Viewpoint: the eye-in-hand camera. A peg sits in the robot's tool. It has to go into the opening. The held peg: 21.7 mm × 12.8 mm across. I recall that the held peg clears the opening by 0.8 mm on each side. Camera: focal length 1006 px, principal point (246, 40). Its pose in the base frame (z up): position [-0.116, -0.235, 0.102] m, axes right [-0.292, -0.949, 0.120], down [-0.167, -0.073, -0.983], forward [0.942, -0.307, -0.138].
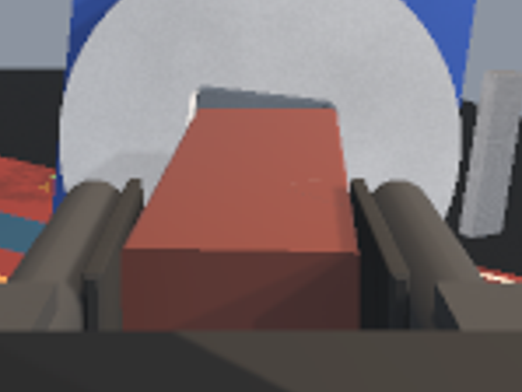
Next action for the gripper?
Swing the peg's back end 3° right, pivoting on its leading end. Roll it 7° clockwise, as seen from its back end. Move the peg 0.9 mm left and 2.3 mm toward the bottom of the picture. Then slide it straight in.

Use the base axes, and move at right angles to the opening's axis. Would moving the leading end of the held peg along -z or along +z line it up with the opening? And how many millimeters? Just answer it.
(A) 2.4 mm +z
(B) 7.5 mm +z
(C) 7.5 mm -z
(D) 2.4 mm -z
D

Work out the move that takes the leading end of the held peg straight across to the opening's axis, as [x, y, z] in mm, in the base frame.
[0.2, 0.6, -2.4]

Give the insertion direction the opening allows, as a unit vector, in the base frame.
[0.95, -0.30, 0.00]
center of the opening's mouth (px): (259, 139)
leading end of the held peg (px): (266, 149)
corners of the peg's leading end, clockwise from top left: (196, 107), (337, 109), (336, 190), (196, 187)
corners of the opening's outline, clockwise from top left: (197, 90), (332, 106), (321, 187), (187, 171)
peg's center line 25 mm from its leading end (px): (259, 194)
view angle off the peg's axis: 14°
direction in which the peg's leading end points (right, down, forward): [0.06, -0.13, 0.99]
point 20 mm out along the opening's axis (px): (261, 170)
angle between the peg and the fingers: 4°

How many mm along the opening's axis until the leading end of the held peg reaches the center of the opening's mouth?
Unclear when looking along the axis: about 5 to 24 mm. A side view would settle it.
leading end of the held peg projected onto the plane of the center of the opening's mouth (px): (264, 126)
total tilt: 3°
